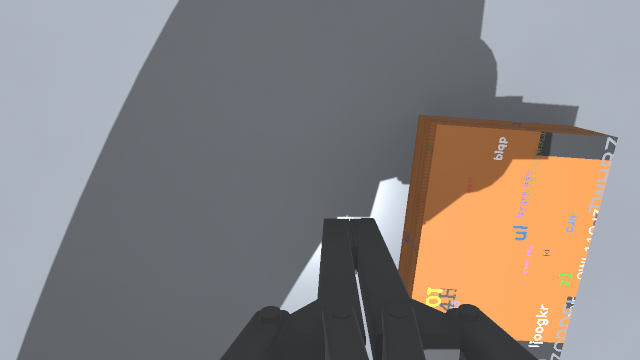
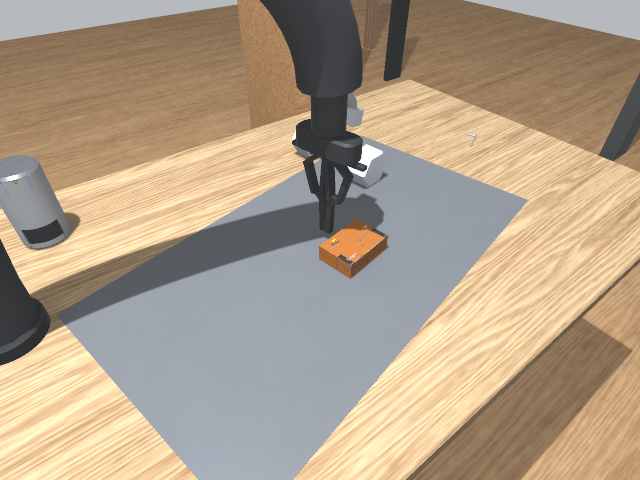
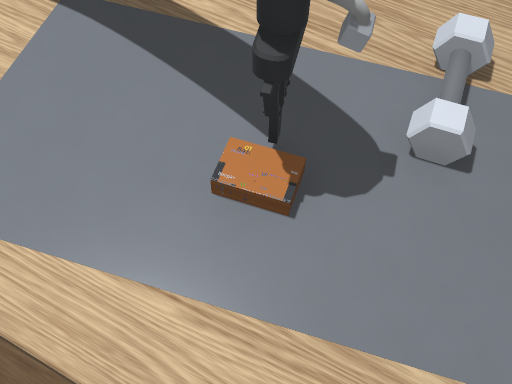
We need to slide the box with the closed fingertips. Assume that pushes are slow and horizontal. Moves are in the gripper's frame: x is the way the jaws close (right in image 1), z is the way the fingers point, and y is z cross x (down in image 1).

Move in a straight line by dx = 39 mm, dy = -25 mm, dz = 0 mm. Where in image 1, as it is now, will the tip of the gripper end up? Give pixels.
(462, 162)

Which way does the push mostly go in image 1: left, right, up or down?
right

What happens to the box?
It slides, and turns clockwise by about 25° (seen from above).
